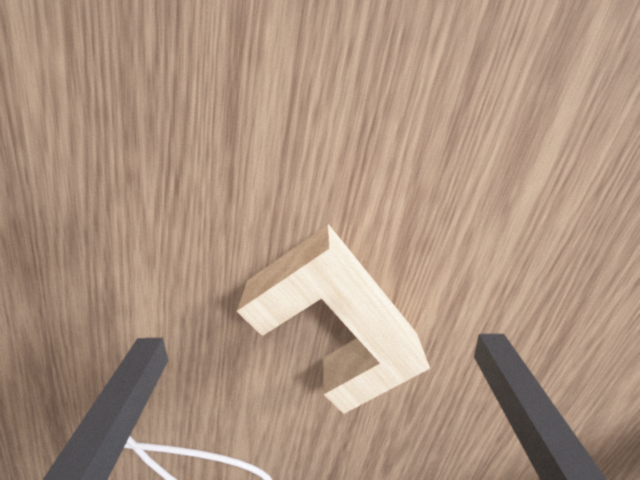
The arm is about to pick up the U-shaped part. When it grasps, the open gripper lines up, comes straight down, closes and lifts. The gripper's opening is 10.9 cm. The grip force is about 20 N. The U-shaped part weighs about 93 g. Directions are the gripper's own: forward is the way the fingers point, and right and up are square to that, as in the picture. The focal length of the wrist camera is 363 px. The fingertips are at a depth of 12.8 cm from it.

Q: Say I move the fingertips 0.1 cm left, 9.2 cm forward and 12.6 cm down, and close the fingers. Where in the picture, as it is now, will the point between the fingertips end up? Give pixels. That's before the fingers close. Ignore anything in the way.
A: [319, 395]

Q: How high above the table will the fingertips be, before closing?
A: 1.8 cm

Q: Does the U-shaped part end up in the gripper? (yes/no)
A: no

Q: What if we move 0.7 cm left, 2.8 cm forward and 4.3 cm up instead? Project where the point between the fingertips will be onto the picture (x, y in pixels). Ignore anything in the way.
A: [299, 204]

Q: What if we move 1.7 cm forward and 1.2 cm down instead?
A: [320, 343]

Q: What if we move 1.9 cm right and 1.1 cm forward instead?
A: [370, 326]

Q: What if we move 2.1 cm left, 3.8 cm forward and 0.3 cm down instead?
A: [273, 293]
